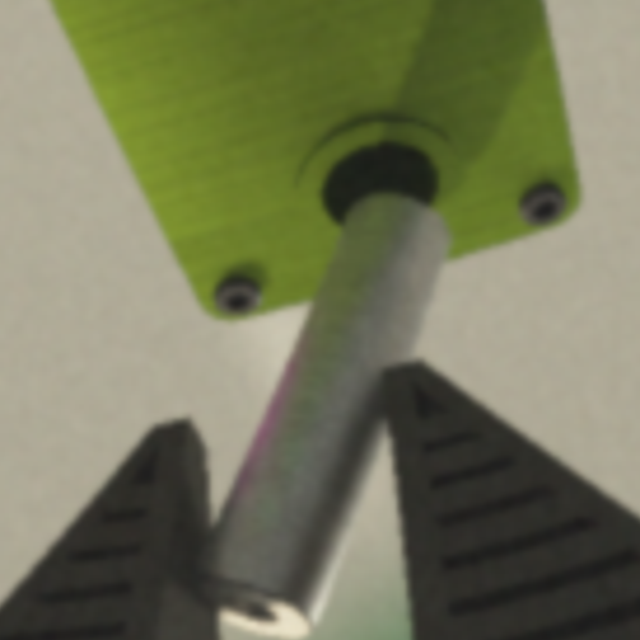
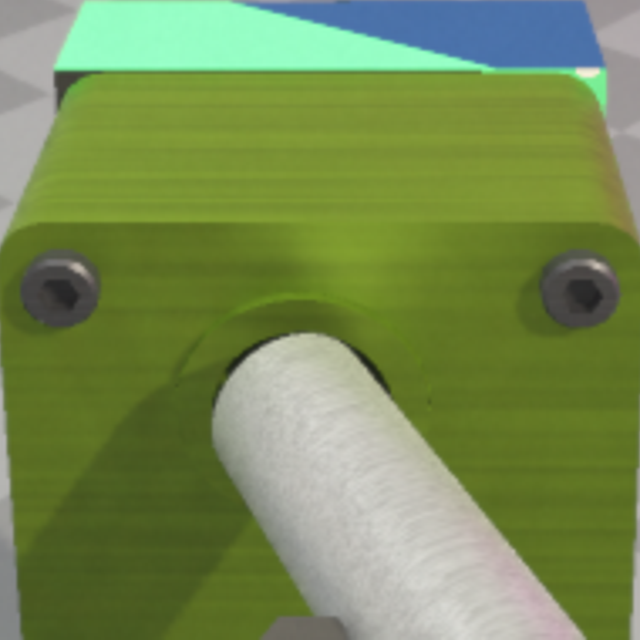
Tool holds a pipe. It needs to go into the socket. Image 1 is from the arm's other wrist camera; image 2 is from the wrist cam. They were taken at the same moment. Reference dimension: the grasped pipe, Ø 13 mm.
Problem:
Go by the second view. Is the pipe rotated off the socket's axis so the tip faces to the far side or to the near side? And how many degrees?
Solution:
far side, 4 deg

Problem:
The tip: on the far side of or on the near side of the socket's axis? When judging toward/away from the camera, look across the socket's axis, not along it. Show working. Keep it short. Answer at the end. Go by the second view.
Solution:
The second view: tip at [290, 410], socket at [302, 412]
The first view: tip at [398, 231], socket at [380, 189]
Let g be the gap along the axis, d the offset away from the second view's camera, and s the offset to the right in the second view
s ≈ -1.0 mm
In the second view it looks -0.1 mm out along the axis: 0.58 g + 0.81 d + 0.01 s = -0.1
In the first view it looks 5.5 mm out along the axis: 0.65 g - 0.76 d - 0.01 s = 5.5
Solving: g = 4.5 mm, d = -3.4 mm
=> near side

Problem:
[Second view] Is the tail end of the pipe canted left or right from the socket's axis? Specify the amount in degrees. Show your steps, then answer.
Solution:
Tip at [290, 410]
20 mm back along its center line: [403, 570]
If it were straight, that would be at [274, 596]
The difference has a component of 127.3 px right
At about 14.96 px/mm, that's 127.3 / 14.96 = 8.5 mm
Its tail end leans asin(8.5 / 20) = 25° that way, so its tip points left
=> right, 25 deg
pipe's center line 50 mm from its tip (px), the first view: [250, 606]
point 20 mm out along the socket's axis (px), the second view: [290, 589]
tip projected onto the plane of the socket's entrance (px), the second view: [293, 375]
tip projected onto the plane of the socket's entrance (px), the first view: [392, 207]

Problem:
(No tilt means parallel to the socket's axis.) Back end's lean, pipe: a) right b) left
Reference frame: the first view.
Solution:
b

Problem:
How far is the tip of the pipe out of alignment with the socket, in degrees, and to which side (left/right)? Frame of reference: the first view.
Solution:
25 degrees, right
